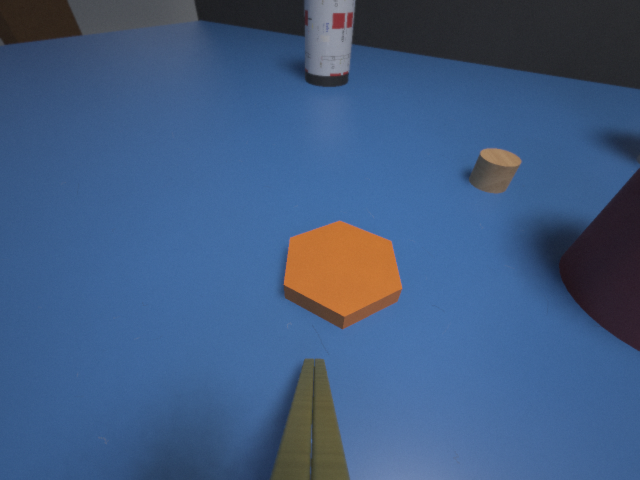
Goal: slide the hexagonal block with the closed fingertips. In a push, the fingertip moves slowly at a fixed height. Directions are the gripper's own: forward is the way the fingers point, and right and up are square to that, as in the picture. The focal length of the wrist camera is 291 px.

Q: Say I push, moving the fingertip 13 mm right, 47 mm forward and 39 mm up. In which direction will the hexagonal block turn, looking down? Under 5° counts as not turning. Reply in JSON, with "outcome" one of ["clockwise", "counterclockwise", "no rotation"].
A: {"outcome": "no rotation"}
